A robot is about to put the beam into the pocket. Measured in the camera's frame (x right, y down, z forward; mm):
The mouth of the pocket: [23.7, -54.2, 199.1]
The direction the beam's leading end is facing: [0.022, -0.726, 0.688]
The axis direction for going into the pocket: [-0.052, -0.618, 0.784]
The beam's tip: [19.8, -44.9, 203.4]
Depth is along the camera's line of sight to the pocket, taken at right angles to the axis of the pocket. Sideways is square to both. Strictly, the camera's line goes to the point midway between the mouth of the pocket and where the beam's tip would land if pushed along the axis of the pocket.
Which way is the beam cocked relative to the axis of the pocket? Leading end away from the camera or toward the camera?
toward
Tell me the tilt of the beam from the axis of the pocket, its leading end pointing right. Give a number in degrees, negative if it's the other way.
+6.8
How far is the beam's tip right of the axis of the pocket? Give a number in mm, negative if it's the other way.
-7.2
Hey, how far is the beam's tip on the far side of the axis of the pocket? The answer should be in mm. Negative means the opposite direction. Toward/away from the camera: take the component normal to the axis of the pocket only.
+7.9
